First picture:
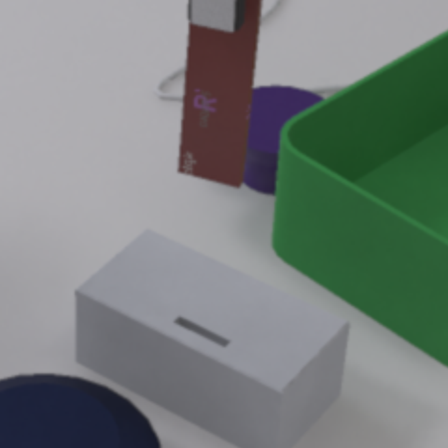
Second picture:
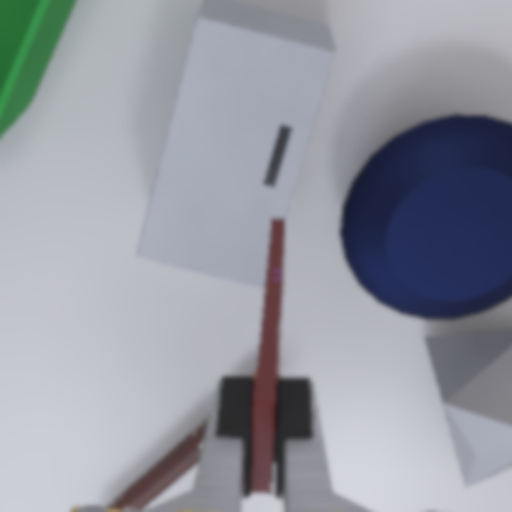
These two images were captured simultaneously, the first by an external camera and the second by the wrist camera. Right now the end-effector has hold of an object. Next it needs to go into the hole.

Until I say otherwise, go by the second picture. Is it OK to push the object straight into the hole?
Not yet. Roll the object 14.1 degrees clockwise, as seen from its rear end. Then slide it straight in.
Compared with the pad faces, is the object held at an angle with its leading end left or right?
Right
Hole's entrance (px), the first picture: (201, 331)
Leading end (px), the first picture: (210, 178)
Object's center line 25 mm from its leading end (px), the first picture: (215, 114)
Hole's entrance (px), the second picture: (277, 156)
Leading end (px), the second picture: (277, 256)
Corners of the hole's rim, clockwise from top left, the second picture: (280, 124), (292, 127), (274, 187), (262, 184)
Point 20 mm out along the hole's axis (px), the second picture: (277, 180)
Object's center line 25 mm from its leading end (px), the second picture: (273, 306)
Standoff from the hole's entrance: 68.3 mm
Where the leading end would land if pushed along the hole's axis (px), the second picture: (277, 156)
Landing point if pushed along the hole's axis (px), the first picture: (201, 331)
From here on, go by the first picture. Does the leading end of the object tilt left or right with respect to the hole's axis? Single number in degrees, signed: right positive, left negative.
-1.6
